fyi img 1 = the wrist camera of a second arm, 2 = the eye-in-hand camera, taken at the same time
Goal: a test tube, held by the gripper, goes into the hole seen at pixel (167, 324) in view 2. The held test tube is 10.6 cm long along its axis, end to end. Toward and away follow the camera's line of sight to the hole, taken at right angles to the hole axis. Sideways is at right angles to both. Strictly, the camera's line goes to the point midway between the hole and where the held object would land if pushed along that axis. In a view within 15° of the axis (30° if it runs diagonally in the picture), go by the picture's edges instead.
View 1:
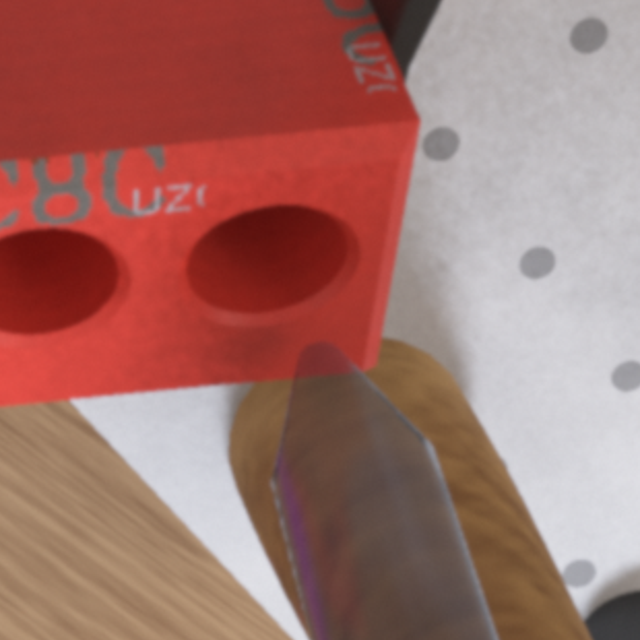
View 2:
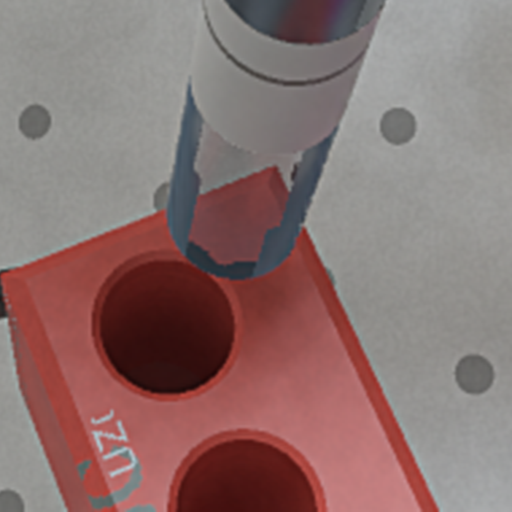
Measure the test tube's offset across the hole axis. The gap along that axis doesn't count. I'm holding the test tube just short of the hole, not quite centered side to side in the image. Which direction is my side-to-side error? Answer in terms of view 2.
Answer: Rightward.

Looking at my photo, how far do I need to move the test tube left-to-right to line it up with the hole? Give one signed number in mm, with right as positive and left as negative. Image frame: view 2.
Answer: -5.4 mm

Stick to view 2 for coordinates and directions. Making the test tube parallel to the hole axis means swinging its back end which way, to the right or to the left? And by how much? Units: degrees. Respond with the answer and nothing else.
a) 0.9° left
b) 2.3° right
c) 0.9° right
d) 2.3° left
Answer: d

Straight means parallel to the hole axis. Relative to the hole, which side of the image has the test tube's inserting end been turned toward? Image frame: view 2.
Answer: Left

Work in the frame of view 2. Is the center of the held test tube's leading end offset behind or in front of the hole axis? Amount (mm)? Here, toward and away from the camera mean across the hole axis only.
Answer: 8.2 mm behind

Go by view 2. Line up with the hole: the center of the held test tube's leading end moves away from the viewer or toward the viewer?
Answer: Toward
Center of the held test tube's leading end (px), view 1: (318, 353)
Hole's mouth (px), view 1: (269, 267)
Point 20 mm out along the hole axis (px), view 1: (325, 445)
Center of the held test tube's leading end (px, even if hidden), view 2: (224, 248)
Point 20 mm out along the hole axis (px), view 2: (170, 272)
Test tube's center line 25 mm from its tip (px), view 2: (244, 176)
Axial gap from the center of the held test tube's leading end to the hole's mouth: 3.6 mm
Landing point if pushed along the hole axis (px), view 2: (223, 258)
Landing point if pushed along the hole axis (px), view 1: (308, 324)
